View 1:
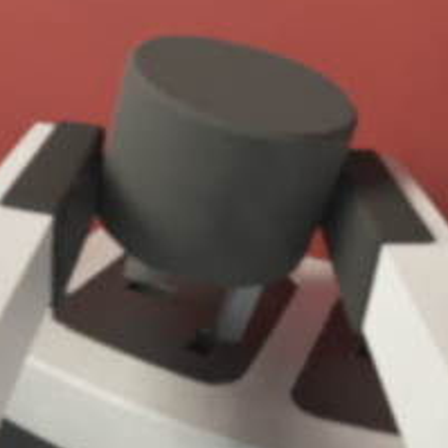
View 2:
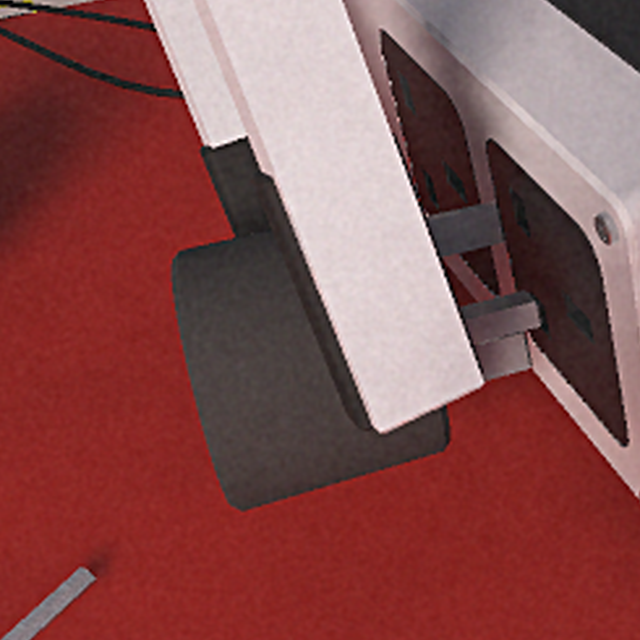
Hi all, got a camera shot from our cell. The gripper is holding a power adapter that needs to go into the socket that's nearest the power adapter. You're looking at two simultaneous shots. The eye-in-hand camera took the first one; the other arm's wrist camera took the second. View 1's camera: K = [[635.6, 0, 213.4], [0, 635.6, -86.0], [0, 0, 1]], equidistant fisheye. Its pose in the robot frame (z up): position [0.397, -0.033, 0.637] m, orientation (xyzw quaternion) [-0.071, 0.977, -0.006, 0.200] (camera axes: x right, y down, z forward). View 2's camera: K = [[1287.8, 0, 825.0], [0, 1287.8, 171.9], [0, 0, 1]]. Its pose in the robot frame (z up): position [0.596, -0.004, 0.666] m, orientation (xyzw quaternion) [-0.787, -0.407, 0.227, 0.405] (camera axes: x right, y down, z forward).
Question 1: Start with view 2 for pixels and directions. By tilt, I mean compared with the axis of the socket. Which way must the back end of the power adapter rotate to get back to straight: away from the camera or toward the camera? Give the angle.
Toward the camera, 6.0°

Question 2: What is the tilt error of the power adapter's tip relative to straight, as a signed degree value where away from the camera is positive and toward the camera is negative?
-6.0°

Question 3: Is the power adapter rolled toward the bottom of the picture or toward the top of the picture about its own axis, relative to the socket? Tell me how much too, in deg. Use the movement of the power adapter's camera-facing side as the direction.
23.1° up

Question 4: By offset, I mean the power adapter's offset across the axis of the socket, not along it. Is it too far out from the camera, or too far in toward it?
Too far in toward the camera, 1 mm.

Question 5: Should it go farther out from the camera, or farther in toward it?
Farther out from the camera, 1 mm.
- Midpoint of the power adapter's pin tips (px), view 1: (181, 285)
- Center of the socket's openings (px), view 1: (182, 300)
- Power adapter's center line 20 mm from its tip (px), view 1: (205, 208)
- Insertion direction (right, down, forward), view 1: [-0.10, 0.99, 0.00]
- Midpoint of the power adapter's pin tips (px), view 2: (525, 296)
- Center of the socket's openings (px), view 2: (556, 293)
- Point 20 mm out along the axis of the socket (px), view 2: (440, 345)
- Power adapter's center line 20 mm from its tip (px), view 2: (397, 330)
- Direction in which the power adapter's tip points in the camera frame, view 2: [0.90, -0.22, 0.38]
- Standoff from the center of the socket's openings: 5 mm
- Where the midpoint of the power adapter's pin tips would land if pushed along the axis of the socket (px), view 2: (554, 284)
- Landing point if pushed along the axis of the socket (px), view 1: (179, 304)

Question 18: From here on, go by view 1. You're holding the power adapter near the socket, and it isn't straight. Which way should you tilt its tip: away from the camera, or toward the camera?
toward
